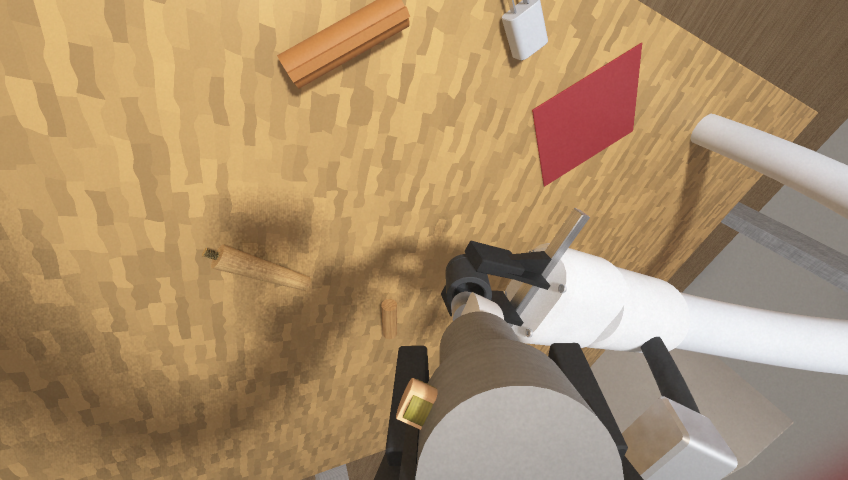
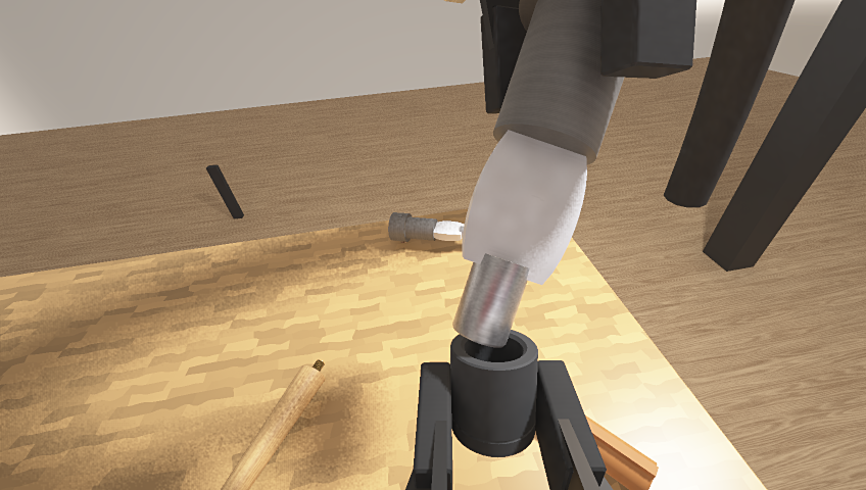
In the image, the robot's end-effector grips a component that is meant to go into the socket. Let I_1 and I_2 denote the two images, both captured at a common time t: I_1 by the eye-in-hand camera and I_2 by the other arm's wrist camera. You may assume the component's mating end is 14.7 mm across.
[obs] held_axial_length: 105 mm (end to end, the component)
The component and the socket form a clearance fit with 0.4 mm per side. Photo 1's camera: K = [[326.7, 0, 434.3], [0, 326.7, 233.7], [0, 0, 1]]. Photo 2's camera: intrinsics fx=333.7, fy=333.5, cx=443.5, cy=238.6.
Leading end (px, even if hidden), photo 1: (465, 305)
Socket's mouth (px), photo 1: (469, 296)
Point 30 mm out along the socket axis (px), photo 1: (475, 340)
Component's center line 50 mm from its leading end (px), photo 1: (478, 348)
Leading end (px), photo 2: (478, 335)
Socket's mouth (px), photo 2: (493, 344)
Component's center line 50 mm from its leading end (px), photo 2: (540, 152)
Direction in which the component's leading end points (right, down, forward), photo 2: [-0.32, 0.95, 0.02]
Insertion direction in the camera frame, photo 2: [0.01, 0.98, 0.18]
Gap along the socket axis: 2.7 mm
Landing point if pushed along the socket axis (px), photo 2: (478, 344)
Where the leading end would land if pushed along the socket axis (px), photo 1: (465, 302)
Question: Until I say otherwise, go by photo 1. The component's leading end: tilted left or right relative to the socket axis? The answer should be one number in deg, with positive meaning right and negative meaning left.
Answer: -3
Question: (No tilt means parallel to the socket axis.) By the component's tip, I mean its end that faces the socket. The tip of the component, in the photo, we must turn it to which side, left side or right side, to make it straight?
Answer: right
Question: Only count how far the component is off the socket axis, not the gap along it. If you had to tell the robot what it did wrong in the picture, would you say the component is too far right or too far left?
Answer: I'd say it's too far left.
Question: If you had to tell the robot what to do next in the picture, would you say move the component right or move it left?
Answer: I'd say move it right.
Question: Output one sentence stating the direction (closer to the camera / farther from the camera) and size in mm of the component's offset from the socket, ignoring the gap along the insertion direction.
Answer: The component is 3.3 mm farther from the camera.
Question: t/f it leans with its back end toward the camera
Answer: true
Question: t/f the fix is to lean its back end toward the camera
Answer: false
